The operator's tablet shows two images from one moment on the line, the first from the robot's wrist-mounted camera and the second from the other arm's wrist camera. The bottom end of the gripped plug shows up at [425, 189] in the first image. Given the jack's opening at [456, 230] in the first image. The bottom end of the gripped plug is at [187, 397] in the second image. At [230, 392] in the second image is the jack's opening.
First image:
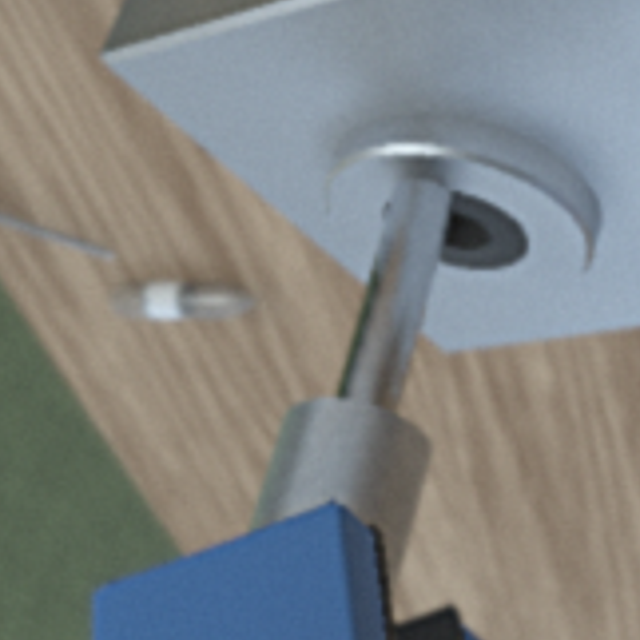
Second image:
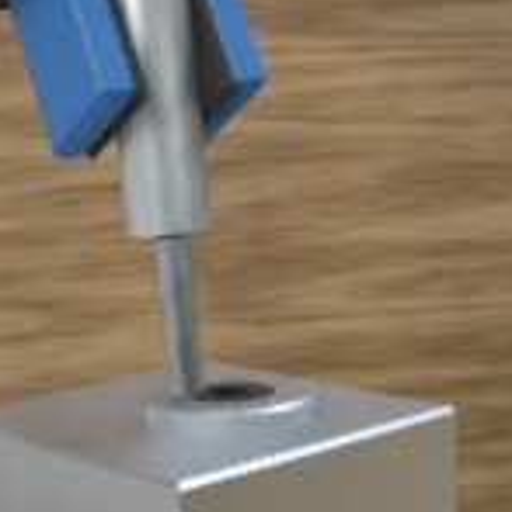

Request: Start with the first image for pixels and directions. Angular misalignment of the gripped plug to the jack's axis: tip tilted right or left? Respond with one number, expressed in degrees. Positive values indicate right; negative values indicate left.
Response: -3

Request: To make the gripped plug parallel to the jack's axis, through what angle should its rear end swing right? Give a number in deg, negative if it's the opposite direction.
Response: -3

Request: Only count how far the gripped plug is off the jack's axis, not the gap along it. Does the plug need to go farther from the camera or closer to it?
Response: Farther from the camera, by 4.5 mm.

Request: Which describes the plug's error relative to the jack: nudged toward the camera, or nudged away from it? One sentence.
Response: It's nudged toward the camera.

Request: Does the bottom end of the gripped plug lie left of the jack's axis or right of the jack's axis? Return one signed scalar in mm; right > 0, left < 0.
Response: -2.7

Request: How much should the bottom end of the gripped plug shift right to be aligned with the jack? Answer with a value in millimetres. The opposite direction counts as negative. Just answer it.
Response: 2.7

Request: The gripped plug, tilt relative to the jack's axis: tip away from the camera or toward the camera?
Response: away

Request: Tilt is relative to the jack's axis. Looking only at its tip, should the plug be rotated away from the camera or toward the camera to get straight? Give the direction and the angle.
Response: Toward the camera, 3°

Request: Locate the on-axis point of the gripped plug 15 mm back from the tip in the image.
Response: [370, 392]

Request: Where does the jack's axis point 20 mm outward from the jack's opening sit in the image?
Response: [369, 502]

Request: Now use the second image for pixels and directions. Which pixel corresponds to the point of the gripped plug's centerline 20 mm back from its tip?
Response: [168, 213]

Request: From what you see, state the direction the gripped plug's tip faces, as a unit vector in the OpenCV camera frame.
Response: [0.12, 0.98, 0.18]

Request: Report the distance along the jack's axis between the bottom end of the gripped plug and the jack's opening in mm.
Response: 0.2 mm

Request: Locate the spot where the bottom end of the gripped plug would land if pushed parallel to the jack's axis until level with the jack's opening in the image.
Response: [187, 399]

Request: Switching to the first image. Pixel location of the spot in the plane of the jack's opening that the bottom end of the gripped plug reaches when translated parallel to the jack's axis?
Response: [426, 186]

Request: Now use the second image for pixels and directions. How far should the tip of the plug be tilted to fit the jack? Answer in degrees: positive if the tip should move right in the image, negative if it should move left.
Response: -3°

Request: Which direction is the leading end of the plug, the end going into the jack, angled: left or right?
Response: right
